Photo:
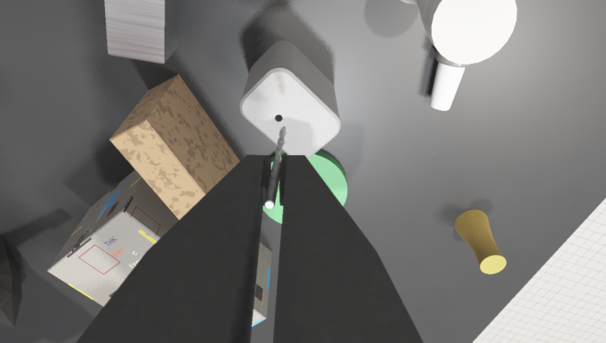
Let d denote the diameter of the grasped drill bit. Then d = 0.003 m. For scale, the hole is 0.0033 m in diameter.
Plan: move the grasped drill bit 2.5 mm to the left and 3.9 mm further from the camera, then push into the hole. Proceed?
Not yet. Swing the grasped drill bit's rear end 3° to the right and 2° further from the camera, pivoting on its leading end. Then make that move, and push it straight in.
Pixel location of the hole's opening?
(278, 118)
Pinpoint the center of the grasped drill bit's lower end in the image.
(284, 129)
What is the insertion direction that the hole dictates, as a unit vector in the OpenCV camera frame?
[0.00, -0.53, 0.85]
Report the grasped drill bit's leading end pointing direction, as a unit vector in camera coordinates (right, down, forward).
[0.04, -0.49, 0.87]
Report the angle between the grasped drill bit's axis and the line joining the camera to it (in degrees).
25
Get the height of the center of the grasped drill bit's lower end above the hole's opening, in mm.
17.8
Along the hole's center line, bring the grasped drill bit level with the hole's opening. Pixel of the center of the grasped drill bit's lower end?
(285, 110)
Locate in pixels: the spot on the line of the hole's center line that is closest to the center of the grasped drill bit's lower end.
(276, 138)
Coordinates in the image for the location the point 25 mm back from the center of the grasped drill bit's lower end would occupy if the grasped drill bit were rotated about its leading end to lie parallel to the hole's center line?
(281, 163)
